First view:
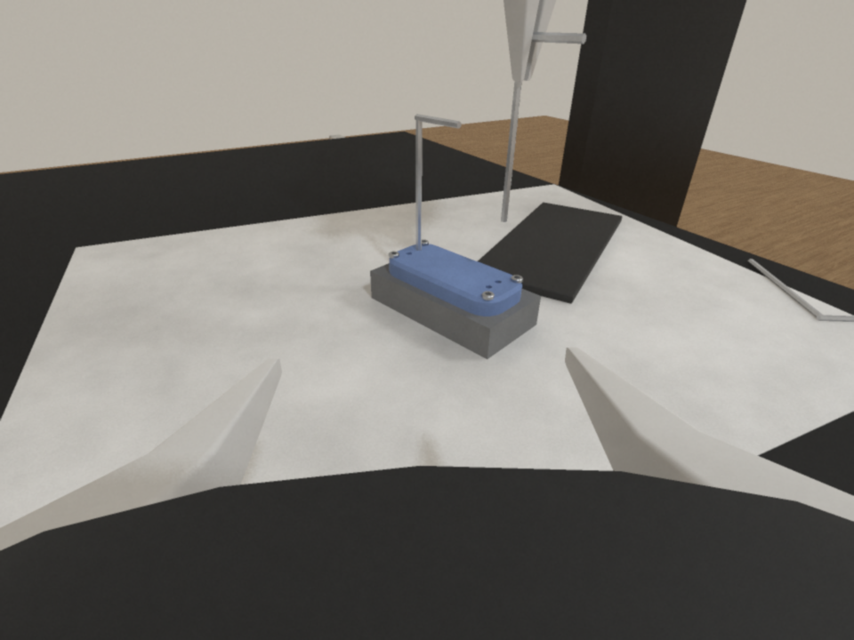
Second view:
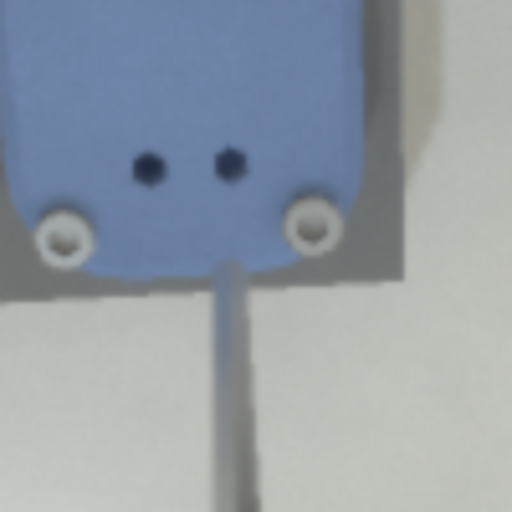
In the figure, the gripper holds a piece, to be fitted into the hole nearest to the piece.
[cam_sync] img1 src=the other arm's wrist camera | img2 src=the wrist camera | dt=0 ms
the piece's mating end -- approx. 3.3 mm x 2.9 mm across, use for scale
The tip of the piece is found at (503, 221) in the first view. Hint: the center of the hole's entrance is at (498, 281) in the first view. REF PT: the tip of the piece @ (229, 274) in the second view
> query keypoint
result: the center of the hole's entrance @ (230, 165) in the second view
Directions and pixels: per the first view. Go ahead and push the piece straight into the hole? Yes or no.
Yes. It's lined up and straight, so push it straight in.
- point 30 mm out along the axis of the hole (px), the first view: (503, 226)
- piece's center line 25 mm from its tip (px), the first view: (509, 168)
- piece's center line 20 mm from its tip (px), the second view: (232, 364)
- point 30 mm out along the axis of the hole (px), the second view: (234, 263)
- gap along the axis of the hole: 32.8 mm
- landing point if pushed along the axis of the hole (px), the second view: (225, 165)
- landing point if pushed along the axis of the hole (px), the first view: (497, 281)
